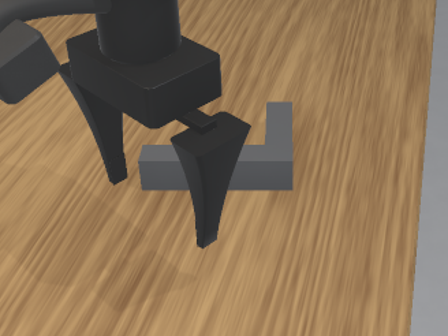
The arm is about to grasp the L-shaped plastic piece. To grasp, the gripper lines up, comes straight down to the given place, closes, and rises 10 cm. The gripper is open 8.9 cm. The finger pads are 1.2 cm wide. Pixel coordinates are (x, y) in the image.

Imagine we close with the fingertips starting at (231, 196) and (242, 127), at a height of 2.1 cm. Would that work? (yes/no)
yes
